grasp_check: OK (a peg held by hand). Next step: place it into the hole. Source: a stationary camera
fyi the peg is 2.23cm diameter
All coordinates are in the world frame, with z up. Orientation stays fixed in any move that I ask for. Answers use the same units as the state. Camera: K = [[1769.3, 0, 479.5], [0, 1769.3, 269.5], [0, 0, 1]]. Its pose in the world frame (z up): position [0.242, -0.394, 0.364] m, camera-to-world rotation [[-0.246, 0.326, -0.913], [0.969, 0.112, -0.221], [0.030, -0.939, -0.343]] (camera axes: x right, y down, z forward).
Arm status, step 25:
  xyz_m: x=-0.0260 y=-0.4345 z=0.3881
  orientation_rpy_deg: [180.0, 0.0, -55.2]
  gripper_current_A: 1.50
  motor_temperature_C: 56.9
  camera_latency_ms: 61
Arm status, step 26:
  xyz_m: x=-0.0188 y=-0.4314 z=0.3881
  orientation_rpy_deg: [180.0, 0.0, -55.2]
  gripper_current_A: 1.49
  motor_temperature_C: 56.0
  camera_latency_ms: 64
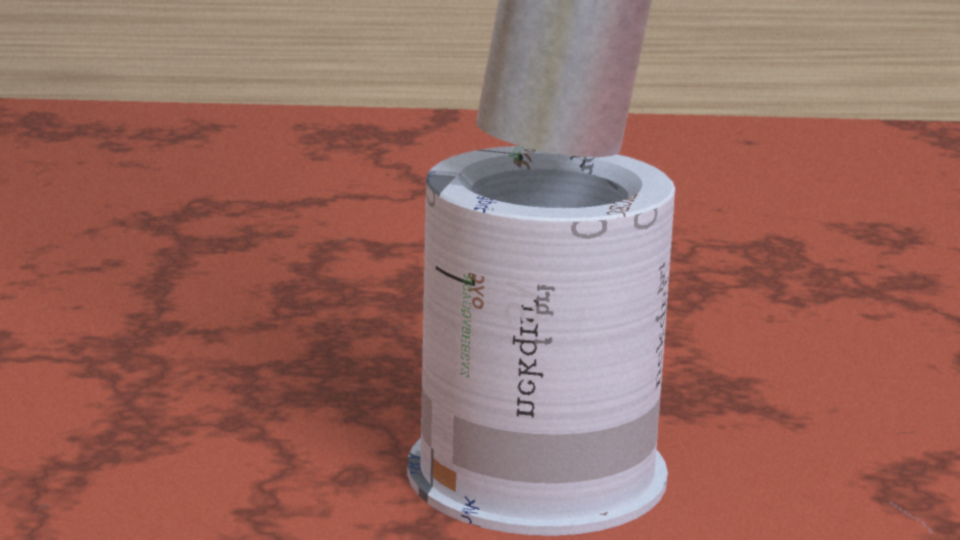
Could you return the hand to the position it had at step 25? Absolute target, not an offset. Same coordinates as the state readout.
x=-0.0260 y=-0.4345 z=0.3881
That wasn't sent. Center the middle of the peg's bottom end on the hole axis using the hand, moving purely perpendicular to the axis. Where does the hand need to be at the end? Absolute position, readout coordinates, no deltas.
x=-0.0178 y=-0.4306 z=0.3881
